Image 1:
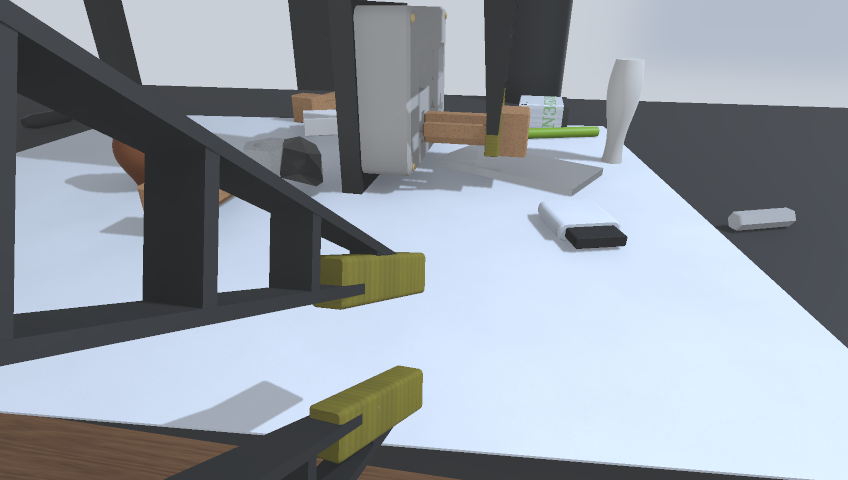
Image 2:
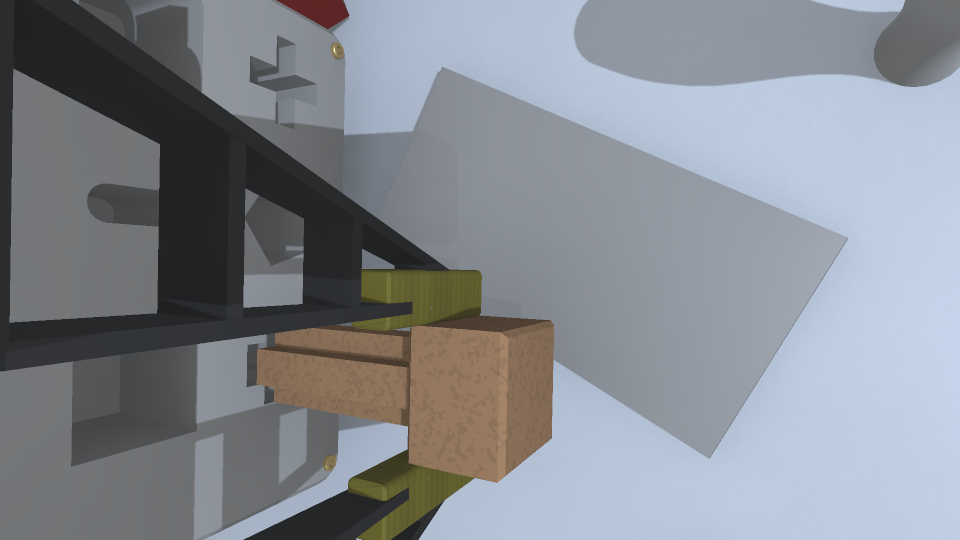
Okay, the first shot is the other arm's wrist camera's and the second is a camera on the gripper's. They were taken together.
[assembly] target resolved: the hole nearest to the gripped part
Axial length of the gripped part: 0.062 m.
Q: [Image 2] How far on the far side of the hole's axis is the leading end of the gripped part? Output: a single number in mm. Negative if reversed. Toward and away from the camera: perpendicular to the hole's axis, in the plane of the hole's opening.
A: 0
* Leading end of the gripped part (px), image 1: (424, 126)
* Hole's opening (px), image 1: (422, 126)
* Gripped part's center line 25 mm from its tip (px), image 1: (465, 128)
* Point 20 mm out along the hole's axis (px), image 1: (455, 128)
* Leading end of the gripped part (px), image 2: (284, 360)
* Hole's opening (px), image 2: (280, 359)
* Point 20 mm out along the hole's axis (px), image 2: (347, 368)
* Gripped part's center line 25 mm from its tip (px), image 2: (370, 371)
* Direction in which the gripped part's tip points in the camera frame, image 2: [-0.89, -0.02, 0.45]
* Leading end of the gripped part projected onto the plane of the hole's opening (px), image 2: (280, 359)
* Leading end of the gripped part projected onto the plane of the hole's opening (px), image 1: (422, 126)
